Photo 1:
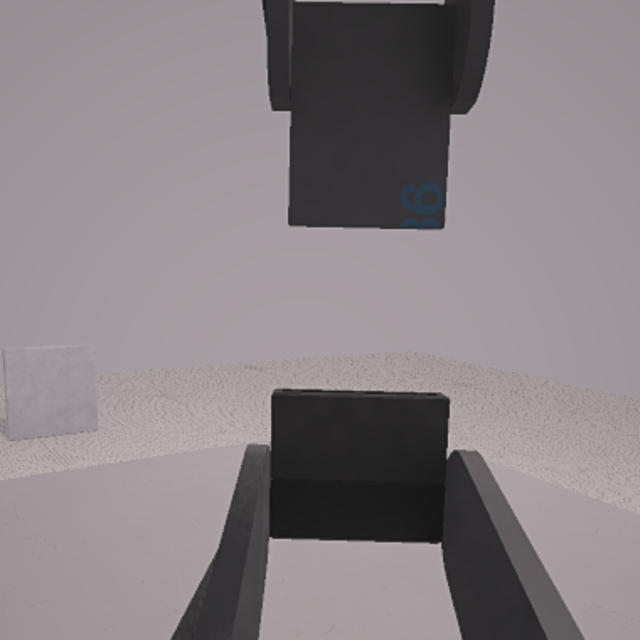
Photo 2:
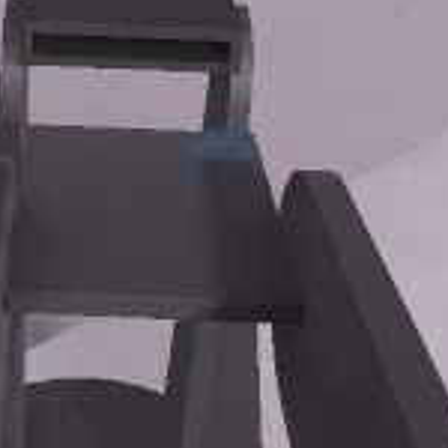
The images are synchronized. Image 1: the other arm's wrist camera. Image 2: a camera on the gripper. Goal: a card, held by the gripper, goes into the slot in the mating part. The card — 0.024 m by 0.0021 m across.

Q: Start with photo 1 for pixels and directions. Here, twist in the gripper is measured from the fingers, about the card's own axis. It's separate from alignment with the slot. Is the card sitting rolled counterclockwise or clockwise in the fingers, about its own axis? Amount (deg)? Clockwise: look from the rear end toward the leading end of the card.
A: 0°

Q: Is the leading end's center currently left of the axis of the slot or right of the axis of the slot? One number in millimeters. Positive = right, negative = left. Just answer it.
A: 0.0

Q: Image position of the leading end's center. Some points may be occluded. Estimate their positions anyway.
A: [365, 227]

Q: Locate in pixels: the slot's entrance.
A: [359, 392]

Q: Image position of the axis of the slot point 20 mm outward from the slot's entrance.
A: [364, 265]

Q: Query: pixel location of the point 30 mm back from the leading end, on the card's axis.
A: [373, 19]

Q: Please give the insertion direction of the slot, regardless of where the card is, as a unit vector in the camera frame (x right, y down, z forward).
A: [-0.02, 0.99, 0.14]

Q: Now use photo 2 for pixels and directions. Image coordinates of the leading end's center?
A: [138, 136]

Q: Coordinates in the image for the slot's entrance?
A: [131, 48]

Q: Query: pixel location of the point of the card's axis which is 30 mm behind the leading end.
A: [152, 295]

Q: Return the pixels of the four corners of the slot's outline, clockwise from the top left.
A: [32, 33], [231, 41], [229, 63], [31, 55]

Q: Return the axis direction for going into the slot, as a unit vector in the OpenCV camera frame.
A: [0.03, -0.39, 0.92]

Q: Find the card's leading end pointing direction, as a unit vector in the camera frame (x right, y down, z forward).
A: [0.03, -0.39, 0.92]

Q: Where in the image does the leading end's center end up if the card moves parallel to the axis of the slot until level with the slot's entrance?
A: [131, 48]

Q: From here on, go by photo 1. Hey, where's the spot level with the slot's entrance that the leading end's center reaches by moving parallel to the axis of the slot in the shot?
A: [359, 392]
